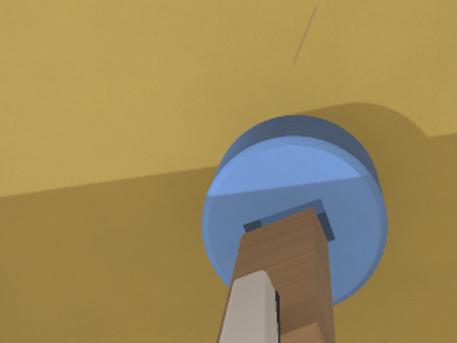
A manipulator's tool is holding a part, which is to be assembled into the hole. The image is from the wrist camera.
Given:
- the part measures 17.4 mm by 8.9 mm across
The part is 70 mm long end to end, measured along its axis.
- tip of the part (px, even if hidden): (284, 237)
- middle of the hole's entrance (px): (289, 232)
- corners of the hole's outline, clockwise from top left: (242, 225), (320, 198), (335, 239), (258, 265)
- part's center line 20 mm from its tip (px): (282, 265)
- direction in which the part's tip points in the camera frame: [0.03, -0.34, 0.94]
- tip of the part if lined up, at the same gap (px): (288, 236)
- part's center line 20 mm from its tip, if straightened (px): (281, 268)
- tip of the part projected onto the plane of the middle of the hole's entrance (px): (285, 233)

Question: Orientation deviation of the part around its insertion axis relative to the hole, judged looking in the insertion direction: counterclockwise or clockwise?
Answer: counterclockwise

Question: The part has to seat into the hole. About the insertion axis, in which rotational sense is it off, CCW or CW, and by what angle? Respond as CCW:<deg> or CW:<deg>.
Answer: CCW:2

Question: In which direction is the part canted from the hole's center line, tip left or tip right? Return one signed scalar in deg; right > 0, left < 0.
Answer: 0

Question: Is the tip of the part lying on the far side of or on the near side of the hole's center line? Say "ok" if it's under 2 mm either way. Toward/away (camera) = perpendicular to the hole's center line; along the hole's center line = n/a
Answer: ok

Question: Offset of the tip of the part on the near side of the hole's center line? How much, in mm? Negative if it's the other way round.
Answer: -0.4

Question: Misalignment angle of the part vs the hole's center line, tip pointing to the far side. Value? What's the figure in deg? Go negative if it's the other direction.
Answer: 2
